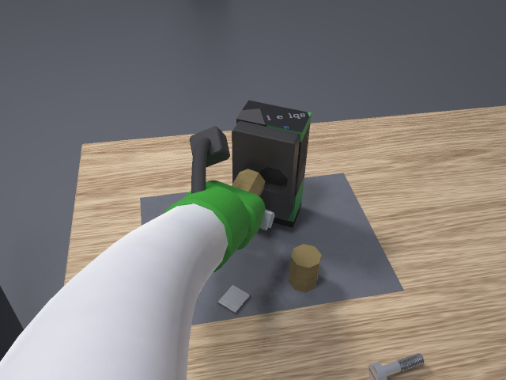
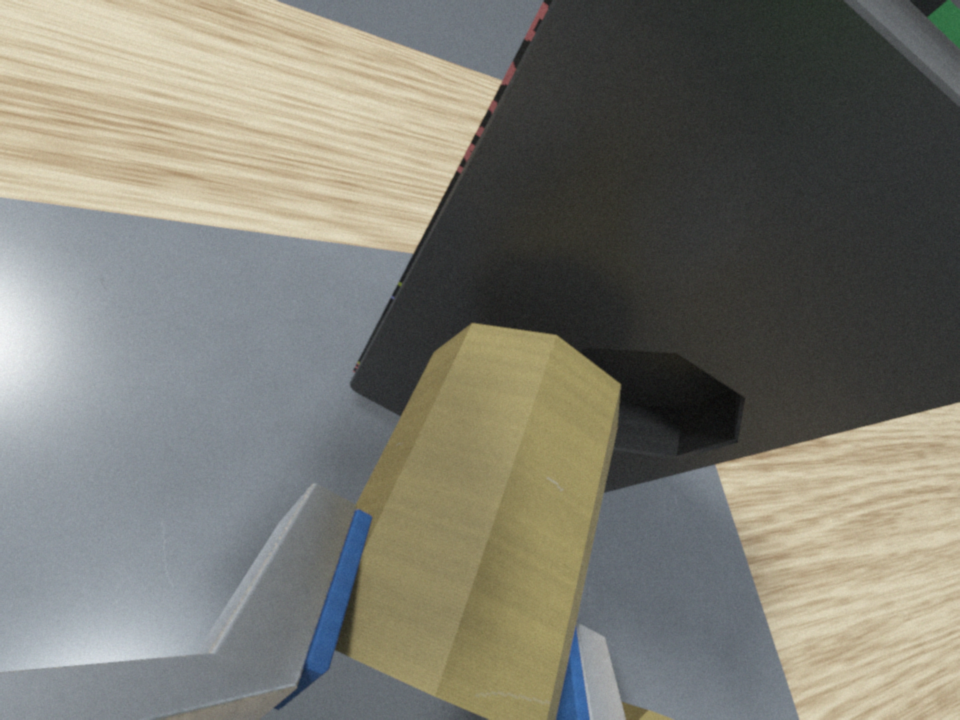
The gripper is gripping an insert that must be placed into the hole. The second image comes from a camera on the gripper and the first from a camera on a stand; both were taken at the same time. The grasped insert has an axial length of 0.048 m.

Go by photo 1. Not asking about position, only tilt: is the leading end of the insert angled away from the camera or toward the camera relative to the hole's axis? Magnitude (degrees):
0 degrees
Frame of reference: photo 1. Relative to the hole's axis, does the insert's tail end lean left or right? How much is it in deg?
0 degrees
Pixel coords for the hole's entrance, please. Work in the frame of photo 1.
(272, 180)
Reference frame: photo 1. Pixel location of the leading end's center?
(251, 180)
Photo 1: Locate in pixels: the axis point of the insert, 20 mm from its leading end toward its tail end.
(245, 190)
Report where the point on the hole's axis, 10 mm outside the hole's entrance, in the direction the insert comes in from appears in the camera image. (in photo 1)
(270, 185)
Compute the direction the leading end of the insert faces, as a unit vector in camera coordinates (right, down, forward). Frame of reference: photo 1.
[0.34, -0.63, 0.70]
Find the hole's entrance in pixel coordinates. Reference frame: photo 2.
(636, 409)
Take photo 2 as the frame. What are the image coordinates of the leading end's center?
(525, 390)
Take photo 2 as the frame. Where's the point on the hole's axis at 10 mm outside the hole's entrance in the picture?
(628, 452)
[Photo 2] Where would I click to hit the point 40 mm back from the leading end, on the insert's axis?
(443, 618)
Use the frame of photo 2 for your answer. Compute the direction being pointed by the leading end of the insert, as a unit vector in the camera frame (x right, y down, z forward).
[0.34, -0.77, 0.54]
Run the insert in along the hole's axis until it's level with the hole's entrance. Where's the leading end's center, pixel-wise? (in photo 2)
(538, 351)
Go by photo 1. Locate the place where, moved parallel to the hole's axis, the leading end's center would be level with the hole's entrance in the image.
(254, 176)
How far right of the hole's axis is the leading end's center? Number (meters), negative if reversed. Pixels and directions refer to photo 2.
-0.0216
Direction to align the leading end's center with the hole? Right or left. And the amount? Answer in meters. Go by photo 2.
right, 0.0216 m
